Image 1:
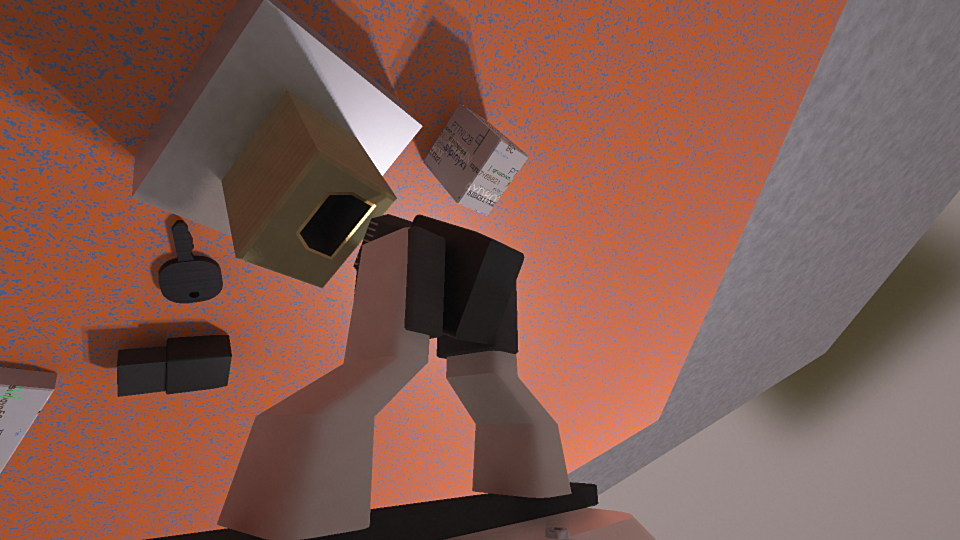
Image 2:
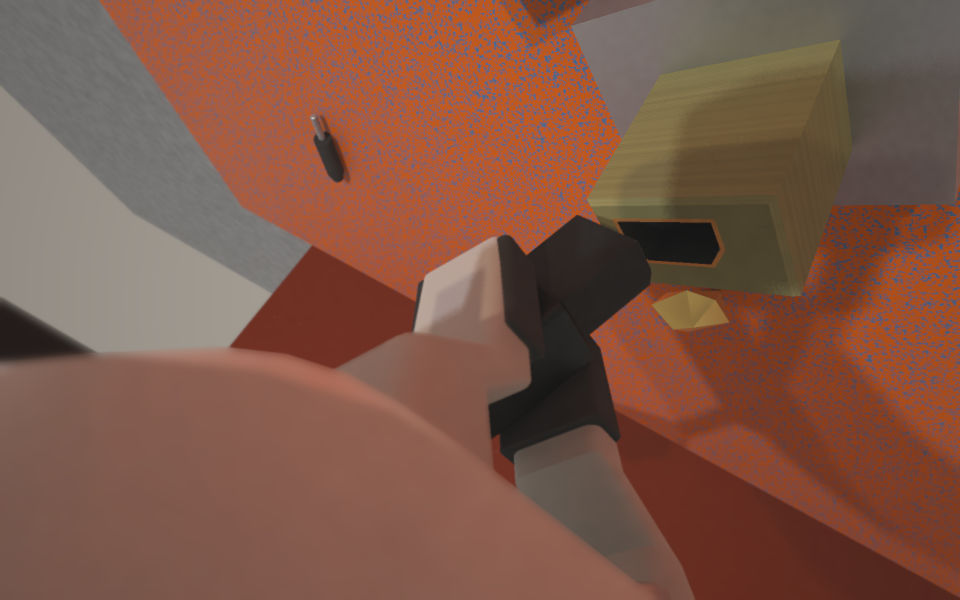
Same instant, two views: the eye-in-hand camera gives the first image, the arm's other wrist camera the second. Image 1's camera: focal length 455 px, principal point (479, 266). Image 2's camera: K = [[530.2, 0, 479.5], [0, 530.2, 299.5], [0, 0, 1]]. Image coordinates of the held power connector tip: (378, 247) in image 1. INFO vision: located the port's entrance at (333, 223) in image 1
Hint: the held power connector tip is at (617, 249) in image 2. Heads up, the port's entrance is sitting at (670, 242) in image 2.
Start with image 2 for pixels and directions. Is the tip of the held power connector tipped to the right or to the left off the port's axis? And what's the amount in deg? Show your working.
Tip at (617, 249)
20 mm back along its center line: (541, 311)
If it were straight, that would be at (574, 329)
The difference has a component of 39.4 px to the left
At about 5.19 px/mm, that's 39.4 / 5.19 = 7.6 mm
Its back end leans asin(7.6 / 20) = 22° that way, so its tip points to the right
Answer: Right, 22°
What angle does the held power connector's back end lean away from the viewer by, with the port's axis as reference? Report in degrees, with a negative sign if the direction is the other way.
12
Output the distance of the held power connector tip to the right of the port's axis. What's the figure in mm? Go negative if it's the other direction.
-8.9
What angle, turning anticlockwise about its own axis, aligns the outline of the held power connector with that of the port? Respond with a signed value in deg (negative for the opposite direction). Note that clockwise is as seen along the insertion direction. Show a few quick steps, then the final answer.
Across its tip, its midline runs from (605, 226) to (628, 272)
Matched to the port, that would run from (607, 226) to (627, 271)
So it's rolled about 5° anticlockwise
Answer: -5
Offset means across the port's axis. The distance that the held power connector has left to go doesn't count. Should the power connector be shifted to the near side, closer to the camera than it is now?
No
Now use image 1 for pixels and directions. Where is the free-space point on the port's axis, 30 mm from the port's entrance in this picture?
(363, 288)
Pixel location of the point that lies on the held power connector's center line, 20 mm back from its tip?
(423, 266)
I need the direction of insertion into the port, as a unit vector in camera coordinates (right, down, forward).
[-0.46, -0.61, 0.65]
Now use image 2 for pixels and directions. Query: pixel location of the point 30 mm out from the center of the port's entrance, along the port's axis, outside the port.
(613, 357)
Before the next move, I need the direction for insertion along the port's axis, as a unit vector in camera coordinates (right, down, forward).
[0.50, -0.79, 0.36]
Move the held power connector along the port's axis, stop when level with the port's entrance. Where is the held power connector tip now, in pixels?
(638, 210)
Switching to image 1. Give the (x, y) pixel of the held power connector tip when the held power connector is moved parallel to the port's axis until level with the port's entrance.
(367, 227)
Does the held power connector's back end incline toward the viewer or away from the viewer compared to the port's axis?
Toward
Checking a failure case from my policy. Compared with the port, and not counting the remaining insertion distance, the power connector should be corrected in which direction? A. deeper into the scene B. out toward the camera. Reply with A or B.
B
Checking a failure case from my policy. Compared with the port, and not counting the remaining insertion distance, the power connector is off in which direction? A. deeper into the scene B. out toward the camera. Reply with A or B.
A
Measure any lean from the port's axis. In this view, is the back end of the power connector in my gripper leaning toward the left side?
No
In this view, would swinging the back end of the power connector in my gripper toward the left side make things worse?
No
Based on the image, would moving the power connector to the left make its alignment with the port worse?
No
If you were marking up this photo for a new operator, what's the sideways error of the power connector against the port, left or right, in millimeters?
Right, 8.5 mm
